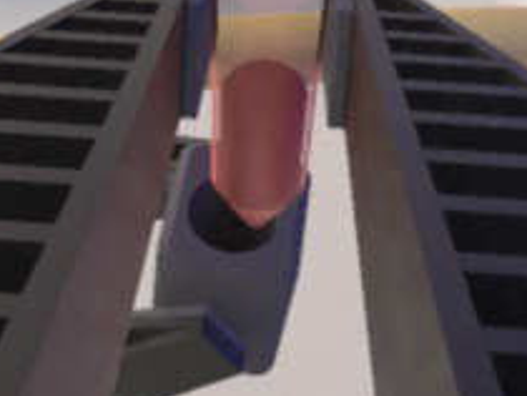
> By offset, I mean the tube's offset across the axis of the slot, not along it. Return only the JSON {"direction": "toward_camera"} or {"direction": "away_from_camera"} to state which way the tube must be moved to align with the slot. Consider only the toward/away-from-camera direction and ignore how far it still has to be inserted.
{"direction": "away_from_camera"}
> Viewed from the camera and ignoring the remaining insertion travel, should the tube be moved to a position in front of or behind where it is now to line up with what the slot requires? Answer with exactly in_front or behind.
behind
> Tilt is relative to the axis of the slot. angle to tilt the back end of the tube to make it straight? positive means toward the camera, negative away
-2°
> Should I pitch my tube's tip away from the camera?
No.
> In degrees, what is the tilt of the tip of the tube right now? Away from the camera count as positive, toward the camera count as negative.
+2°
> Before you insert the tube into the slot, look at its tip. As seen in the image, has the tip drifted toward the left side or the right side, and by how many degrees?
The right side, 4 degrees
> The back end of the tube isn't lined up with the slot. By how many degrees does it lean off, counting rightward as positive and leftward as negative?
-4°
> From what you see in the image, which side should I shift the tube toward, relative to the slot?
The left
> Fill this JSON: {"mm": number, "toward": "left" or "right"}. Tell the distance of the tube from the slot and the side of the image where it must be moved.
{"mm": 4.5, "toward": "left"}
